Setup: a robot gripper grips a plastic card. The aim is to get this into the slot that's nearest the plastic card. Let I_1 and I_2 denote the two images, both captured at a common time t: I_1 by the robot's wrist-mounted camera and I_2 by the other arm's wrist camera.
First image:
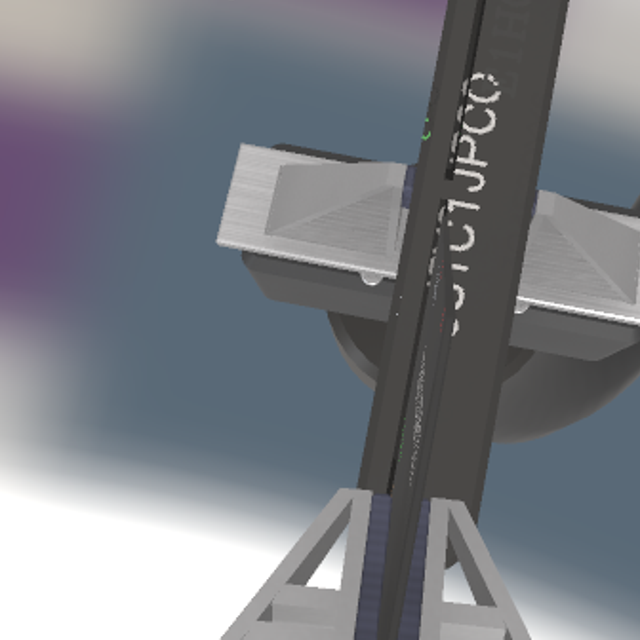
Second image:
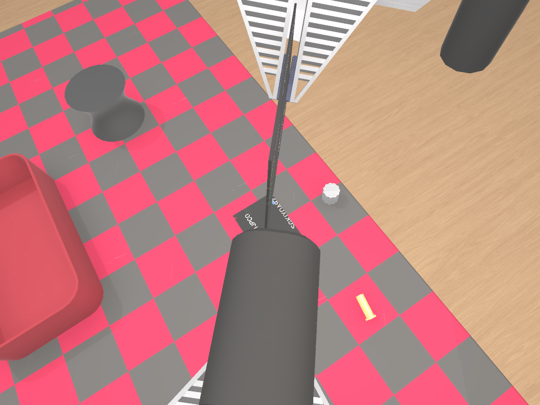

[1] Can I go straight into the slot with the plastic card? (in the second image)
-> Yes. It's lined up and straight, so guide it straight in.

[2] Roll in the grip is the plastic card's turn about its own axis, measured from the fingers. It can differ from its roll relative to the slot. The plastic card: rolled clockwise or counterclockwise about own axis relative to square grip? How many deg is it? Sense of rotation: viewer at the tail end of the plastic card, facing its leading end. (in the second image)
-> 4 degrees clockwise
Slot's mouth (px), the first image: (415, 356)
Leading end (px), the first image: (412, 393)
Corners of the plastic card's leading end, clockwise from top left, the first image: (440, 224), (446, 225), (383, 568), (377, 566)
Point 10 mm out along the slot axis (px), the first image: (414, 369)
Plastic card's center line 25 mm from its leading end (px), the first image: (408, 439)
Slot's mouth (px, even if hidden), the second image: (255, 281)
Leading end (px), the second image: (266, 210)
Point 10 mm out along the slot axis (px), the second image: (260, 251)
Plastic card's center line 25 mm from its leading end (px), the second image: (275, 156)
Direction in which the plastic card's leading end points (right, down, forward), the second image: [-0.12, 0.83, -0.55]
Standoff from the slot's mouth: 25.6 mm
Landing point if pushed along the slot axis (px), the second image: (256, 280)
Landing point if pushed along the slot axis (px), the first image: (416, 357)
